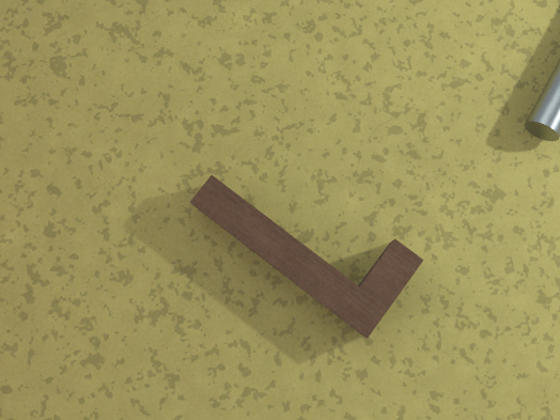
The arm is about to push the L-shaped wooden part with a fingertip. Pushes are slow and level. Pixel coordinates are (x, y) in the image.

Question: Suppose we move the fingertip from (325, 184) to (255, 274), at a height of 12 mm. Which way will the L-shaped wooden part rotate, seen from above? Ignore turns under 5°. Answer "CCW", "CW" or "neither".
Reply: CCW
